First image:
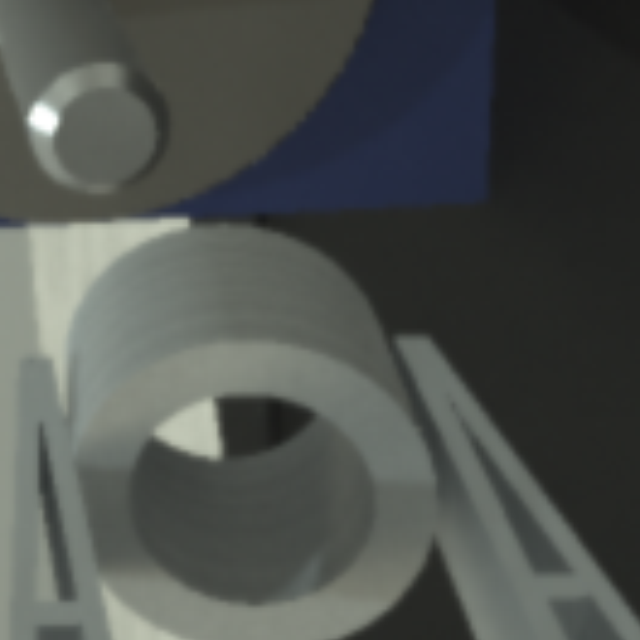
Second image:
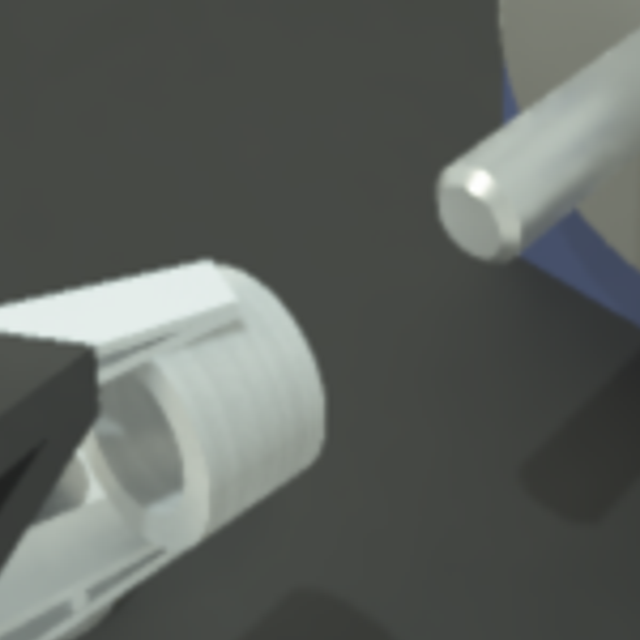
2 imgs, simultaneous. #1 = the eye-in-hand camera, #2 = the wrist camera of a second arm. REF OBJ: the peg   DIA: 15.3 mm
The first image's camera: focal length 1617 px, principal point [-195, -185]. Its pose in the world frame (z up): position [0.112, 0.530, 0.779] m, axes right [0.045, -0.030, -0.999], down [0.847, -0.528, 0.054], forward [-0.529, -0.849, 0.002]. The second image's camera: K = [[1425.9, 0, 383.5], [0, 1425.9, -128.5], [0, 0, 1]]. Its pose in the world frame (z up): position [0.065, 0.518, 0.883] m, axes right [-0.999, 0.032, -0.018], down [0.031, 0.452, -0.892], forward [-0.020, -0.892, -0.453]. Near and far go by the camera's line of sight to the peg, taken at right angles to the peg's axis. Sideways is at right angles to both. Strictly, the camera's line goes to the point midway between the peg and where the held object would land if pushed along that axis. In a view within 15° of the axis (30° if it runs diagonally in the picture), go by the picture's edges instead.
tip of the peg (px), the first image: [104, 136]
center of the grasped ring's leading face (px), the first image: [222, 365]
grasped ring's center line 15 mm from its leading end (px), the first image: [245, 474]
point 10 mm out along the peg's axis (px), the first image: [123, 177]
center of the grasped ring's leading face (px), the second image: [251, 368]
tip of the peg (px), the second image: [469, 221]
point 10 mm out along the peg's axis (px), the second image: [421, 258]
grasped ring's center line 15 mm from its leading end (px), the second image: [156, 425]
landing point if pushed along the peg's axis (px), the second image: [442, 223]
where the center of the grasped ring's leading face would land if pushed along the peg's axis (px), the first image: [134, 178]
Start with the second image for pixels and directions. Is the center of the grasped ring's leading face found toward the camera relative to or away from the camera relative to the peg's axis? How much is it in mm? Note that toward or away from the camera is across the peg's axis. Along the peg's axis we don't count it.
away, 5.6 mm
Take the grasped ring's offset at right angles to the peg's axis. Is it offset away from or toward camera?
Away
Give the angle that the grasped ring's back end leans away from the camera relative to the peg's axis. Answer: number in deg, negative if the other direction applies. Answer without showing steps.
-6
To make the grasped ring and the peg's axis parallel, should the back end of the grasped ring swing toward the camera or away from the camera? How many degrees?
away, 6°
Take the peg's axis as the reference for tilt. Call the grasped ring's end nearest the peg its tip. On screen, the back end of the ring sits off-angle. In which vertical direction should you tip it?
Down
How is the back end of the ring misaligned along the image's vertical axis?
Tilted up
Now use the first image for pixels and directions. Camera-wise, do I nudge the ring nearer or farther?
nearer
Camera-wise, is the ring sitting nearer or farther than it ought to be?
farther
